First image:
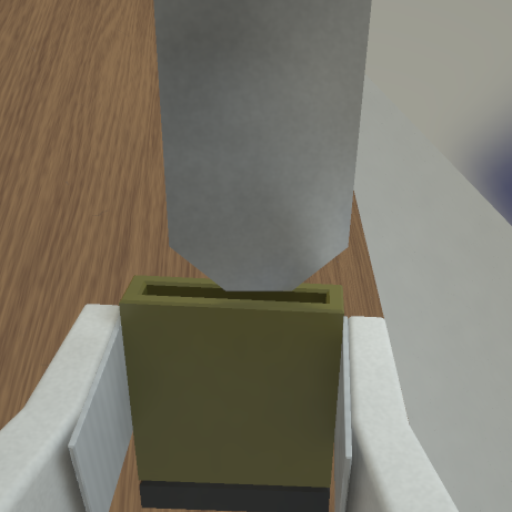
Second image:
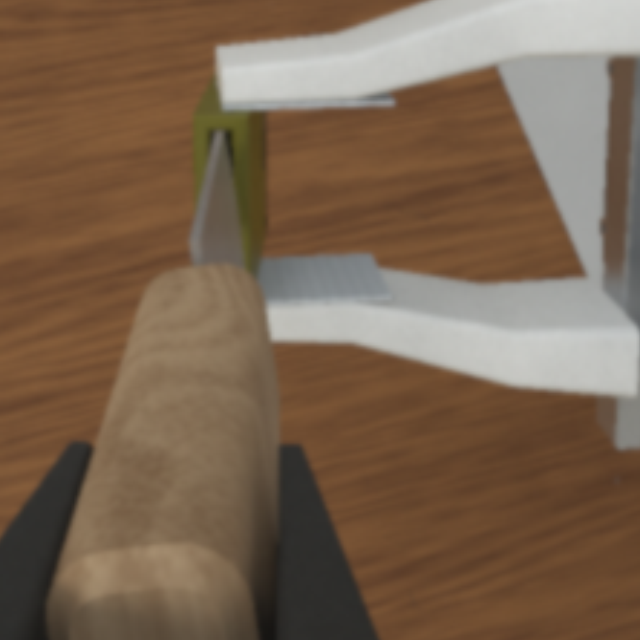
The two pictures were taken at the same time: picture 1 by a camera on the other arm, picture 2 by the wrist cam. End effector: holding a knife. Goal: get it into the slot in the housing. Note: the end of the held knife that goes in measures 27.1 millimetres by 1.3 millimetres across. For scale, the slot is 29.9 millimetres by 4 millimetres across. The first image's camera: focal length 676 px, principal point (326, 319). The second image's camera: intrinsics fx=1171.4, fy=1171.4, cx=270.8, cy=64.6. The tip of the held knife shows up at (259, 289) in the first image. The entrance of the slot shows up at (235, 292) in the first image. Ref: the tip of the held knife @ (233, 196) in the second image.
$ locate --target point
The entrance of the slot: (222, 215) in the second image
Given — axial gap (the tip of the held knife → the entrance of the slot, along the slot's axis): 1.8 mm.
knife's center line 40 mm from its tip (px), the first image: (264, 19)
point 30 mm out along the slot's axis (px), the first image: (233, 104)
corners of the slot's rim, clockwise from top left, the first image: (146, 282), (326, 290), (326, 302), (140, 293)
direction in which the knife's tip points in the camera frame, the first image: [-0.07, 0.84, 0.54]
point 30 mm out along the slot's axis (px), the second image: (201, 281)
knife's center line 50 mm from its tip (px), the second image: (216, 311)
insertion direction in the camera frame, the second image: [0.06, -0.20, 0.98]
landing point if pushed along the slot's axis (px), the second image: (234, 192)
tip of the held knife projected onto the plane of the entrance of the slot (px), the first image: (259, 299)
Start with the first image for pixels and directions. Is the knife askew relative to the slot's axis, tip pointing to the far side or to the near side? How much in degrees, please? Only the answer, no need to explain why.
far side, 3°
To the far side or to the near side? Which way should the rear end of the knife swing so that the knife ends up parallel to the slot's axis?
far side
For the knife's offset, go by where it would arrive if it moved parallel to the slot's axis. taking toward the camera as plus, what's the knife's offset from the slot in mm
+2.6 mm
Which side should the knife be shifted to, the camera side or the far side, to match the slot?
The far side, 2.6 mm.
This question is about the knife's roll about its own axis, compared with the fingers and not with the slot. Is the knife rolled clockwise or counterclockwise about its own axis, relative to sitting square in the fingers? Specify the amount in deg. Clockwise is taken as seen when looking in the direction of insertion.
counterclockwise, 8°
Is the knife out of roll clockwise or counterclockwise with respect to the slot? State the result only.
counterclockwise
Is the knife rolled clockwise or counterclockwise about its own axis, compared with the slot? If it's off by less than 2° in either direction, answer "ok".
counterclockwise
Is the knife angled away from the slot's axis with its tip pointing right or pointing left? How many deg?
0°
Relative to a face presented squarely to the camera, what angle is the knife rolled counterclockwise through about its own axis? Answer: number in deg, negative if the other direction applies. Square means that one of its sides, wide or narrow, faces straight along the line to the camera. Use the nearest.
3
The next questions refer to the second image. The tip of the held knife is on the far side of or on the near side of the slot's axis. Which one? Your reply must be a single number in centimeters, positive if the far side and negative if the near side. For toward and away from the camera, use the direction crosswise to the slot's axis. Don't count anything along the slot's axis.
-0.45
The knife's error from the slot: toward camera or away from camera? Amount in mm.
Toward camera, 4.5 mm.
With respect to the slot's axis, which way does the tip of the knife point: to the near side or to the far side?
far side
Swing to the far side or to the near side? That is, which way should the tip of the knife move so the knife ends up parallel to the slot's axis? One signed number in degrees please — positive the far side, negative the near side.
-2
